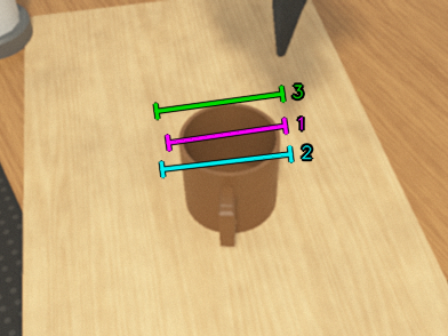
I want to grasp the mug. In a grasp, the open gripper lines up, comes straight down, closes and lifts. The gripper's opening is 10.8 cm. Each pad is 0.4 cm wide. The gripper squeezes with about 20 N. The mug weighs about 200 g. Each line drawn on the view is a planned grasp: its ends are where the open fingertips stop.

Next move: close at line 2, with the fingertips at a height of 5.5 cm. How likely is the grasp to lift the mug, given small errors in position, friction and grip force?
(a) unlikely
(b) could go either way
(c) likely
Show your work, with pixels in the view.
Open fingertips: (162, 169) and (290, 154)
Way in: clear.
The fingers overlap it by 2.1 cm from their tips.
Width at the pads: 8.0 cm
Once gripped, the pads press on it about 10° from head-on.
Weight: about 200 g
Center of mass: (230, 179), 0.3 cm horizontally from the middle of where it's gripped
The pads can hold that.
Answer: c
